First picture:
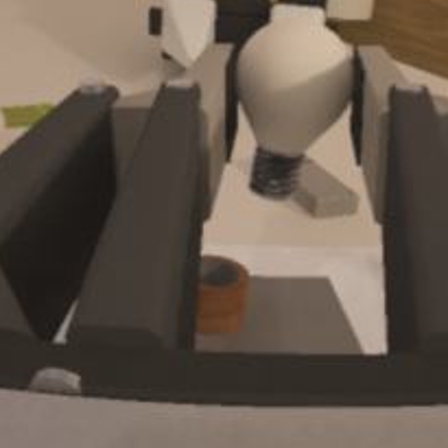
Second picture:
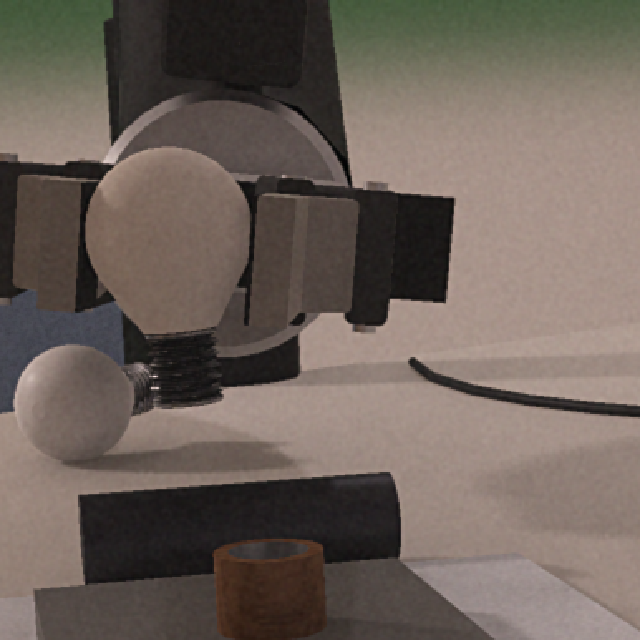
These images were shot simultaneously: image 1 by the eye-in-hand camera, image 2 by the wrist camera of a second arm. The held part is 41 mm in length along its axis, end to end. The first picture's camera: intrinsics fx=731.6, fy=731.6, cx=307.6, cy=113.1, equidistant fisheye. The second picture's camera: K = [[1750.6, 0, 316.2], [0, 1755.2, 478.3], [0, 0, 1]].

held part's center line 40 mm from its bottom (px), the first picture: x=305, y=24
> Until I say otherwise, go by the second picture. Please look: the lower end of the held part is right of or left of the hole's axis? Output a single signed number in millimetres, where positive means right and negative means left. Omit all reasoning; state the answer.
-11.7
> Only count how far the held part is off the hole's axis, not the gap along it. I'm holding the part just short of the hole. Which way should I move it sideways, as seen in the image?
Right.
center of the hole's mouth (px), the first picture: x=213, y=272
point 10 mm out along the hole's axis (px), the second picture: x=265, y=490
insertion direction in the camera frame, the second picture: [0.04, 0.98, 0.17]
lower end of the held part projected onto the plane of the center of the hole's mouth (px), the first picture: x=259, y=280
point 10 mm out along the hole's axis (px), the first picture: x=216, y=237
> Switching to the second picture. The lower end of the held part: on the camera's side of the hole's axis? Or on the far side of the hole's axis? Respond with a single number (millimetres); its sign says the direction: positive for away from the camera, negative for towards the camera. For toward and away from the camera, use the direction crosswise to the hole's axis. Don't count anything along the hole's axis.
1.7
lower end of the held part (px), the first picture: x=271, y=190
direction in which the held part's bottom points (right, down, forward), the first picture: [-0.20, 0.94, 0.29]
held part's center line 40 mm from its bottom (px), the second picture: x=160, y=152
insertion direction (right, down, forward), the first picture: [-0.14, 0.95, 0.29]
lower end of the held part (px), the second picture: x=188, y=403
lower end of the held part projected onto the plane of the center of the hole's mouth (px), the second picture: x=197, y=551
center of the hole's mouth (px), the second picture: x=268, y=550
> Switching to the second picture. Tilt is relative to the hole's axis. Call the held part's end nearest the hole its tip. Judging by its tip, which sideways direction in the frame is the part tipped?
Right
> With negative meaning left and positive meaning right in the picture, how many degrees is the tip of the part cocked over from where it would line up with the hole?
3.4°
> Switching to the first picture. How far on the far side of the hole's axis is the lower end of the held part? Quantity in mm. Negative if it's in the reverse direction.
-1.3
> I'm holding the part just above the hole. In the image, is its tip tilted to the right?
No
